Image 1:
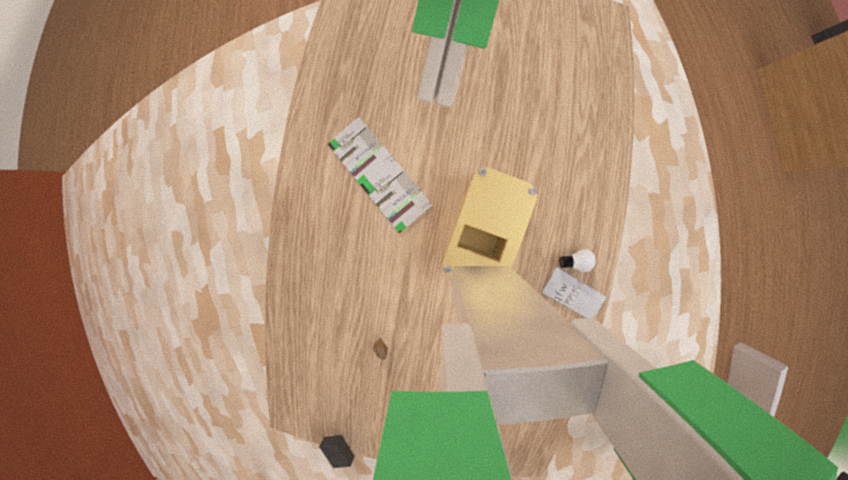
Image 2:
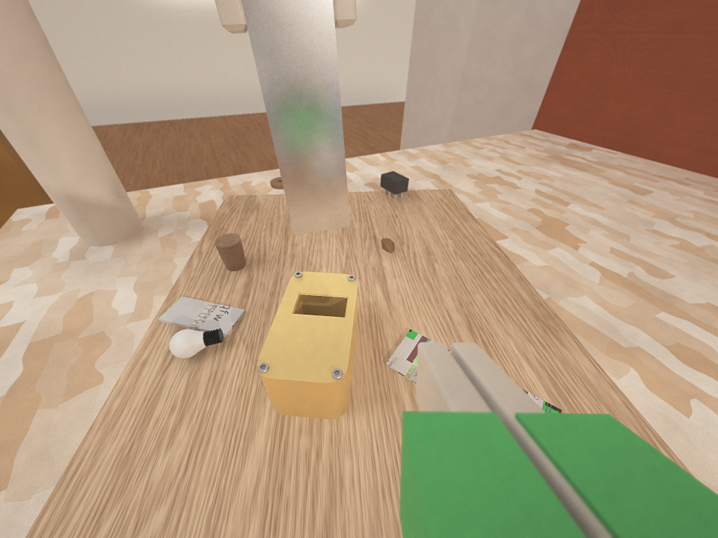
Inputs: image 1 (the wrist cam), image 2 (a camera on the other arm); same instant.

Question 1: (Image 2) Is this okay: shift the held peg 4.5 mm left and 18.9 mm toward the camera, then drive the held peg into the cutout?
No. Tilt the held peg's tail end 3° right and 2° toward the camera, pivoting on its tip. Turn it 19° clockwise, as seen from its tail end. Then make that move, and guide it straight in.

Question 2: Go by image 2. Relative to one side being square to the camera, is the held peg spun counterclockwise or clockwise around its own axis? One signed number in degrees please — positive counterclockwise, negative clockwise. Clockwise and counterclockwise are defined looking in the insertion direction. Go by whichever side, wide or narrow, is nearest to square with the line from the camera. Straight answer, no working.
4
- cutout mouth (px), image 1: [482, 243]
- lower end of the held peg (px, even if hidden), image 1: [480, 280]
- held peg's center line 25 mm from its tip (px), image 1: [486, 291]
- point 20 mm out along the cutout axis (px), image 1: [485, 245]
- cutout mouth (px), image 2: [321, 304]
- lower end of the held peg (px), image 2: [320, 224]
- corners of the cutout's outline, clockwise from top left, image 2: [300, 293], [347, 296], [344, 316], [293, 312]
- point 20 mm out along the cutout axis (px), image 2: [319, 284]
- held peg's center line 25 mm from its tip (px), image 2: [315, 187]
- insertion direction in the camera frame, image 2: [-0.02, 0.77, 0.64]
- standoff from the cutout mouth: 54.6 mm
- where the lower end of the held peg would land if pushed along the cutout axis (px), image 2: [325, 286]
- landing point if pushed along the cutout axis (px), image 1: [474, 265]

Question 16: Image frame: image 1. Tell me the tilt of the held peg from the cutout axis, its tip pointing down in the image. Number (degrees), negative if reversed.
-2

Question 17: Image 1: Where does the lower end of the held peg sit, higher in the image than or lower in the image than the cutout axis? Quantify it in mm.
18.3 mm lower

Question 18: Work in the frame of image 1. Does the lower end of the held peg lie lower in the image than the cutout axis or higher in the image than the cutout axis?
lower
